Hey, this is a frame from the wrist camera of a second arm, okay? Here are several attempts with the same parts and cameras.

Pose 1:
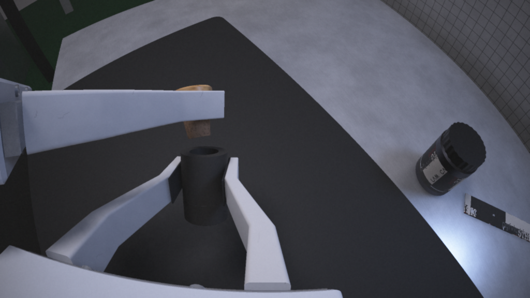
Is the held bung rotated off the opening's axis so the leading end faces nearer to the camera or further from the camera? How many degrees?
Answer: Nearer, 10 degrees
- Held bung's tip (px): (199, 137)
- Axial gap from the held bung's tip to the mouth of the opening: 8 mm

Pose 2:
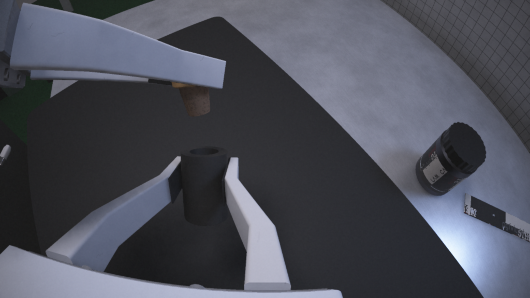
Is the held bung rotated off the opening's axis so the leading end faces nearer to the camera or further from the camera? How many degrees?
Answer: Further, 12 degrees
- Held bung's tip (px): (199, 112)
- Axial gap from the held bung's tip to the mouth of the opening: 22 mm
